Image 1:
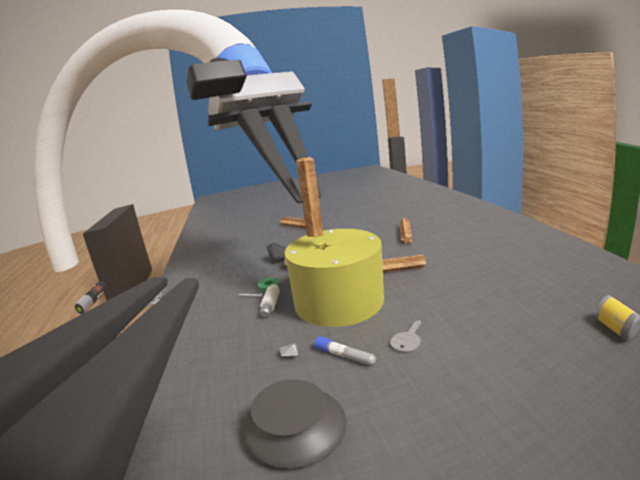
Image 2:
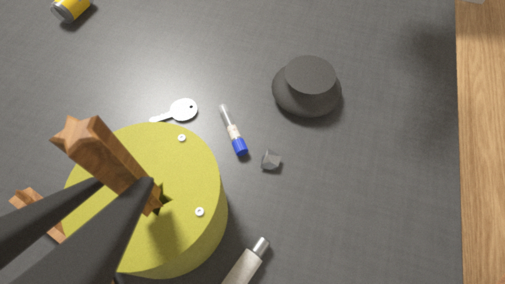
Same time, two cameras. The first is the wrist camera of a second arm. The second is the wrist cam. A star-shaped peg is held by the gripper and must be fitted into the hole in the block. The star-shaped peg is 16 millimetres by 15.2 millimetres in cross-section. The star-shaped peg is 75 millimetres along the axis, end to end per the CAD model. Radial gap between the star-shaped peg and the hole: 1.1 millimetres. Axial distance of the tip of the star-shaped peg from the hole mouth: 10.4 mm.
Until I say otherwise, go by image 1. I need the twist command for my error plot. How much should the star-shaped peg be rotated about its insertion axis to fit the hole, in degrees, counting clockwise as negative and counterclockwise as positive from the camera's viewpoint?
18°
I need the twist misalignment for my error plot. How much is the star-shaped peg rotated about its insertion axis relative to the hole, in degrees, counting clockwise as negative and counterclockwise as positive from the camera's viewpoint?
-18°
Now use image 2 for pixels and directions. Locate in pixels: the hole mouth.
(154, 199)
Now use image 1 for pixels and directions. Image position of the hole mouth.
(321, 246)
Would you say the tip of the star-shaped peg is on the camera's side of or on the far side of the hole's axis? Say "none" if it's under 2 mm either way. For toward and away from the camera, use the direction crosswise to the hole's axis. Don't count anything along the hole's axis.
Far side
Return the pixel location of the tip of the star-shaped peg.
(315, 235)
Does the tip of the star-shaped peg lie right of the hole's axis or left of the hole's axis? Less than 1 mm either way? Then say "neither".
Left
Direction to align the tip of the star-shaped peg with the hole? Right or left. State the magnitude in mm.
Right, 4 mm
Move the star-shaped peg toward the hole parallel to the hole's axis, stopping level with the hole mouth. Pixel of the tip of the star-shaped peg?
(316, 245)
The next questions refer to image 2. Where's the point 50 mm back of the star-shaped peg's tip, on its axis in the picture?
(110, 164)
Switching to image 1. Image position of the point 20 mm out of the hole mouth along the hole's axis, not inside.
(318, 226)
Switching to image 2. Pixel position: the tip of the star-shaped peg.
(150, 202)
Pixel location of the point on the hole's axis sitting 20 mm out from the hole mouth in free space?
(142, 188)
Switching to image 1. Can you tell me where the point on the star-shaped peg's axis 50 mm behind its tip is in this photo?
(308, 185)
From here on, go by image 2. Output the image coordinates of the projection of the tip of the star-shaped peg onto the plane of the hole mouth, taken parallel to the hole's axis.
(156, 207)
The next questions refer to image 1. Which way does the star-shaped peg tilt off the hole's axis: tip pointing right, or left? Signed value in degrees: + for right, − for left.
0
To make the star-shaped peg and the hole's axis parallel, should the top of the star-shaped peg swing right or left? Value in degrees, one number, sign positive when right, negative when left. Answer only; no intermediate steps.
0
